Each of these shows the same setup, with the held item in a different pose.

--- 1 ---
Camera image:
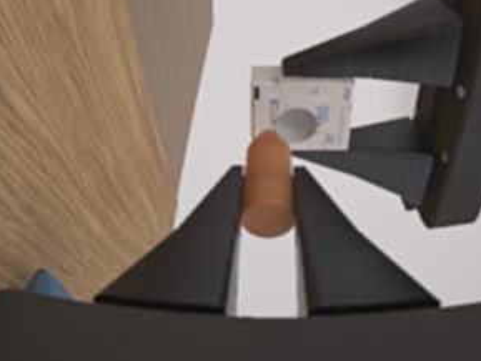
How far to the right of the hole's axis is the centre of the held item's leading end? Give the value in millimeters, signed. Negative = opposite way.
-11.6

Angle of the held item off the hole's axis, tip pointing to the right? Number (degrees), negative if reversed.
0

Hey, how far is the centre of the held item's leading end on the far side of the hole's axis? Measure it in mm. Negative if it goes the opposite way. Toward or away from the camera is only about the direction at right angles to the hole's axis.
-0.6

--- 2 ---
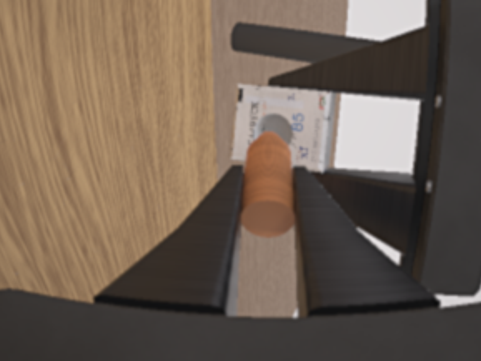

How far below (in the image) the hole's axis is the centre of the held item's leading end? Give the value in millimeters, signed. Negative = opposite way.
2.1

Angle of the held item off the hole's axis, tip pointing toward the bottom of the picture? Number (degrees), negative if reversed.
-34

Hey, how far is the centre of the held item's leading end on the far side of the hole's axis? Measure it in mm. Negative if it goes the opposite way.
-1.7

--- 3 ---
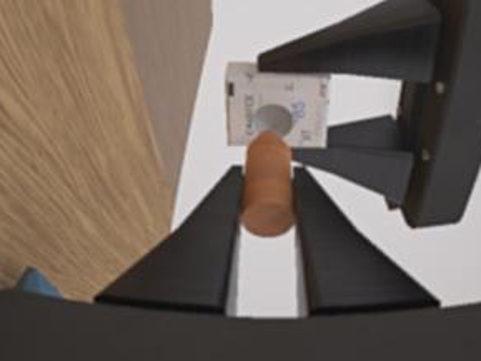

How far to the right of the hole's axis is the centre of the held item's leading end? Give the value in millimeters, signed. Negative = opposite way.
-1.6

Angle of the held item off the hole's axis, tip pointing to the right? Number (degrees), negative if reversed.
0

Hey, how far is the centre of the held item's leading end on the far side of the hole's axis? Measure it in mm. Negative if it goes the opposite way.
2.8

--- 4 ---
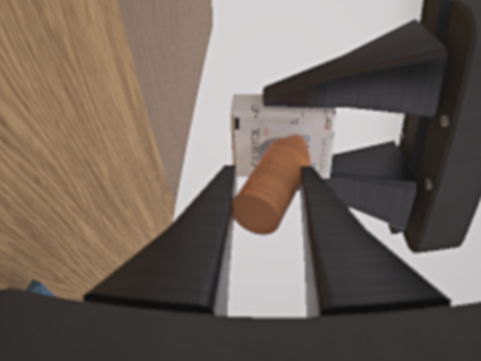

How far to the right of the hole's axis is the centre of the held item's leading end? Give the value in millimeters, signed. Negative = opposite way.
8.3

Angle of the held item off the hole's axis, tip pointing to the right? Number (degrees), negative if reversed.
20

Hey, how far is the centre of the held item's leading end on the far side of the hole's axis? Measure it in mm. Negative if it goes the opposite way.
-7.9
